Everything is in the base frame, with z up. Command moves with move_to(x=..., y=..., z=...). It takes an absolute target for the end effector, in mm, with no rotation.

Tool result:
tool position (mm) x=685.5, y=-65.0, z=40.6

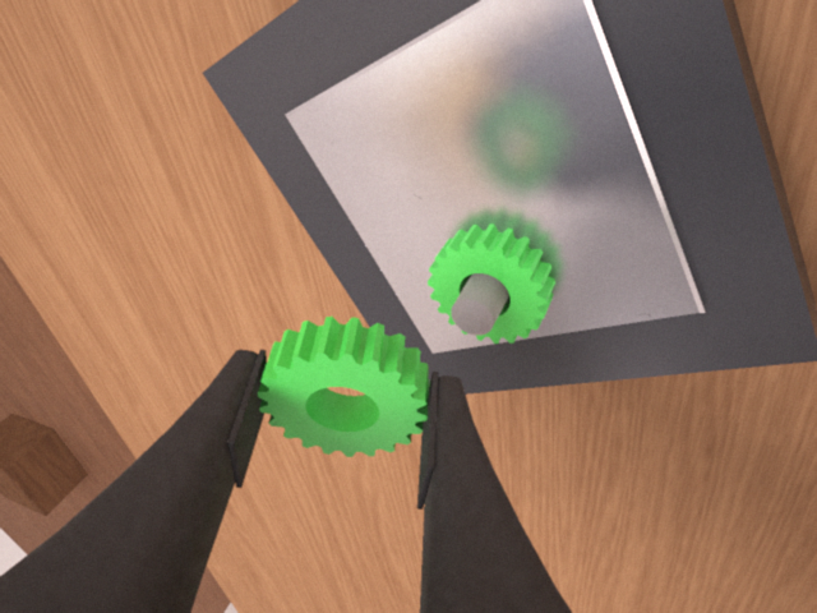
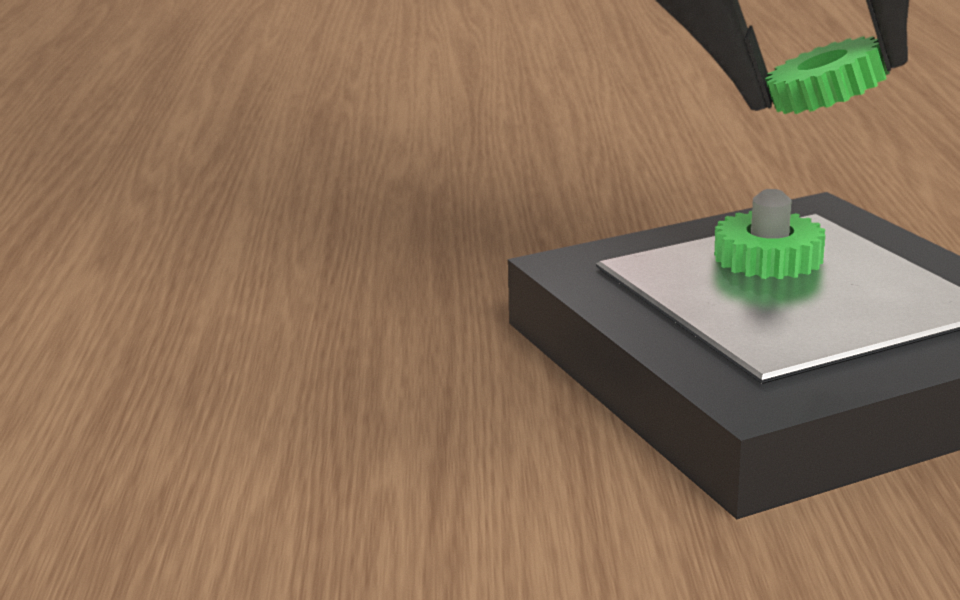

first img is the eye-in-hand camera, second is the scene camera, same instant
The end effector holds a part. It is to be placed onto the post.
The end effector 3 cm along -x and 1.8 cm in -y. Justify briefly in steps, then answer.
Now at x=685.5, y=-65.0, z=40.6
Move by x=-30.0, y=-18.0, z=0.0
x: 685.5 - 30.0 = 655.5
y: -65.0 - 18.0 = -83.0
z: 40.6 + 0.0 = 40.6
So: move_to(x=655.5, y=-83.0, z=40.6)
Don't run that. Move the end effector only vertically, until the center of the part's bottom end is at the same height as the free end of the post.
move_to(x=685.5, y=-65.0, z=12.3)
